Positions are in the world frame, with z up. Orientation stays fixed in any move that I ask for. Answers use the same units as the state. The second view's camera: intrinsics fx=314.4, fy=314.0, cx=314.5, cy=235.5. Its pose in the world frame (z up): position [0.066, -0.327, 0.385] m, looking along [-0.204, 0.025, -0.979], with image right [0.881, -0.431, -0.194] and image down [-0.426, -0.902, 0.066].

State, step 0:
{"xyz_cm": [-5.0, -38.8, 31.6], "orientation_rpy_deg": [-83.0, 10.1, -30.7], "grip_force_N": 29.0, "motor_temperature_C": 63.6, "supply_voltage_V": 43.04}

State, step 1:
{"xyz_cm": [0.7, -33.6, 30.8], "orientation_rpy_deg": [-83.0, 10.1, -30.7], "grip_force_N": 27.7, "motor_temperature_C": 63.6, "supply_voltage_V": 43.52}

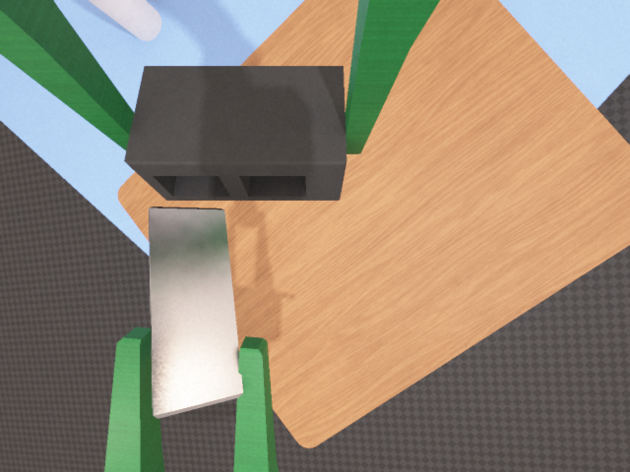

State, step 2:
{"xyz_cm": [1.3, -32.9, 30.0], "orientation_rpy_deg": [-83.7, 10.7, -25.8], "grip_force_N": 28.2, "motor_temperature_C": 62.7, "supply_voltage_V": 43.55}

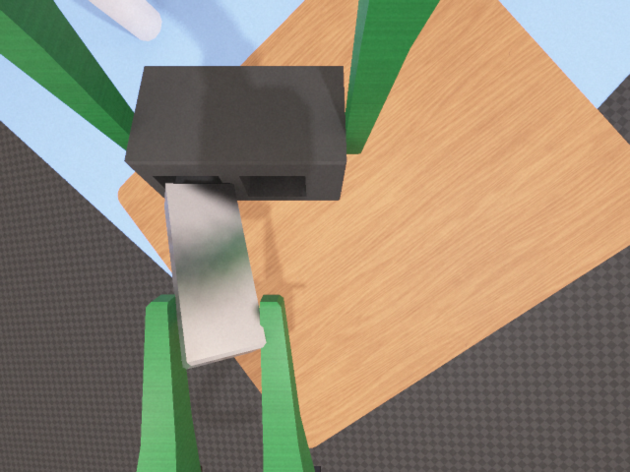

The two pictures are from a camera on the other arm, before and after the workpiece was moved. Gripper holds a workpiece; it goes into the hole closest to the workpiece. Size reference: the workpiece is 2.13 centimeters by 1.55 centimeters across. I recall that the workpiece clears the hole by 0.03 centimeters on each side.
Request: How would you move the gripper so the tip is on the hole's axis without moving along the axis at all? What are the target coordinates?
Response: [1.0, -32.8, 29.9]
